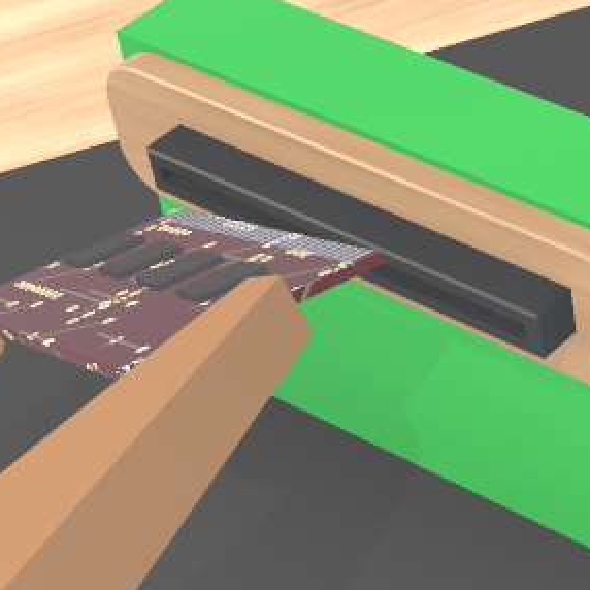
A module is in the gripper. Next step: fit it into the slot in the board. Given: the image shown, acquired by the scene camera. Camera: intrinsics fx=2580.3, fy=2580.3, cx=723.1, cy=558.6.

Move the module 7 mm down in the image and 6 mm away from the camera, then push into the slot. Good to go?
No. Tilt the module's tail end 11.7° down in the image and 11.1° toward the camera, pivoting on its leading end. Turn it 23.1° clockwise, as seen from its tail end. Then make that move, and slide it straight in.
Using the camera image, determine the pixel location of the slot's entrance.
(335, 250)
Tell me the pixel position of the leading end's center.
(274, 233)
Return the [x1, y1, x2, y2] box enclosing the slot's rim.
[160, 167, 525, 340]
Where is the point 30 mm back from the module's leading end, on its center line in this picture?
(67, 325)
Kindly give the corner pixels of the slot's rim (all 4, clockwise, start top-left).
(160, 167), (523, 324), (525, 340), (164, 182)
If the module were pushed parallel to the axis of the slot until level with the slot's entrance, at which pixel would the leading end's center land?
(323, 196)
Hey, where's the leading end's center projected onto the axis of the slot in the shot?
(287, 286)
